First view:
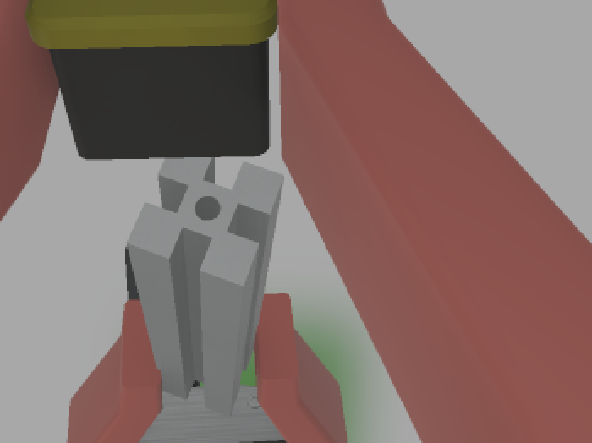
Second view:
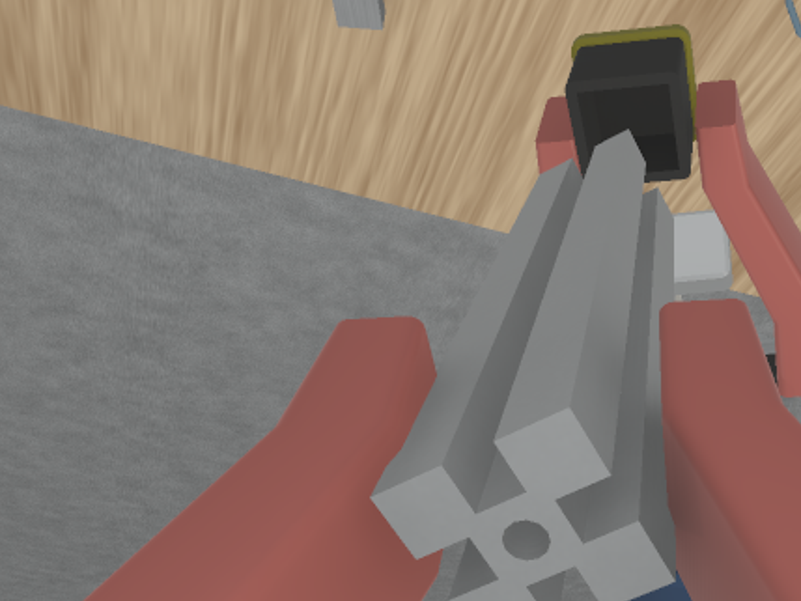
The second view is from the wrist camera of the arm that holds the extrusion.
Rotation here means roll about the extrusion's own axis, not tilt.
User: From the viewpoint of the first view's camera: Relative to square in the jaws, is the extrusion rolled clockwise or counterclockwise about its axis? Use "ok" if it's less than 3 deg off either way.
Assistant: clockwise
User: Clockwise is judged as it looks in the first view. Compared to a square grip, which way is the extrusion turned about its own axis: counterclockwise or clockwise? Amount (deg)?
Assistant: 23 deg clockwise
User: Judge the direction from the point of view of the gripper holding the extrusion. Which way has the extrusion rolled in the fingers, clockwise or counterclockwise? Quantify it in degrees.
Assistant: 23 deg counterclockwise
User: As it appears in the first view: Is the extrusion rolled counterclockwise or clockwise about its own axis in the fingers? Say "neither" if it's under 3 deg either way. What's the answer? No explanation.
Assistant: clockwise
